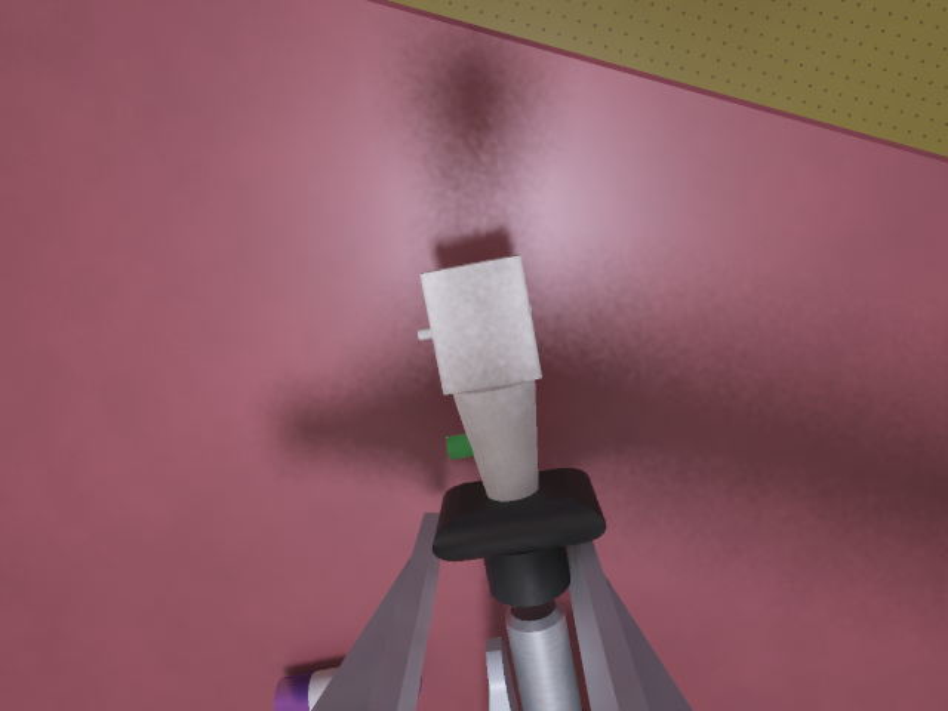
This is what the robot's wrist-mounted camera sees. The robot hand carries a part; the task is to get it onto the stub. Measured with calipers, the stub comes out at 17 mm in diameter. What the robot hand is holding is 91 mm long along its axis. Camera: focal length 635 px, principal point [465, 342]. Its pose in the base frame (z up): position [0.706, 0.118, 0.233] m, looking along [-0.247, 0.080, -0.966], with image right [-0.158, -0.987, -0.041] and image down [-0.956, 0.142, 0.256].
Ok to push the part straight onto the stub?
Yes. It's lined up and straight, so slide it straight on.
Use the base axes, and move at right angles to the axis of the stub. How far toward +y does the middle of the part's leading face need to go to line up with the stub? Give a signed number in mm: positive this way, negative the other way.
0.4
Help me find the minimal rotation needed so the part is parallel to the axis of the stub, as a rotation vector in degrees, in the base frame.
[0, 0, 0]
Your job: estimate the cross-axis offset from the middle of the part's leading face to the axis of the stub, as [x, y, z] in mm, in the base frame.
[0.0, 0.4, 0.2]
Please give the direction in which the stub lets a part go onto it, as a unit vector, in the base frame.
[-0.99, -0.03, 0.10]
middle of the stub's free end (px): [533, 607]
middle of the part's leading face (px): [530, 583]
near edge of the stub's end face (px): [535, 620]
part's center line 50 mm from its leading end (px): [498, 413]
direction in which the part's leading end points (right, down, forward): [0.18, 0.97, 0.15]
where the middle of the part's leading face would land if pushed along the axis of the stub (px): [534, 606]
